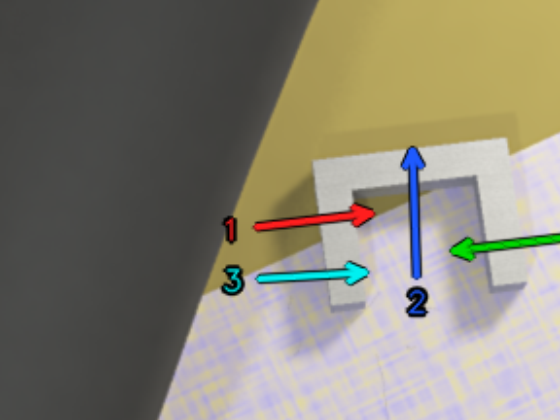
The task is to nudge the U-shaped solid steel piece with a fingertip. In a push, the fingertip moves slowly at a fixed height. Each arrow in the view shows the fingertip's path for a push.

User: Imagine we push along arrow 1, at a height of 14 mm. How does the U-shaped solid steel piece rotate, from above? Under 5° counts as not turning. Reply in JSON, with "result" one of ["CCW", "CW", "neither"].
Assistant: {"result": "neither"}

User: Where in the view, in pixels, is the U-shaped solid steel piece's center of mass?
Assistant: [416, 209]
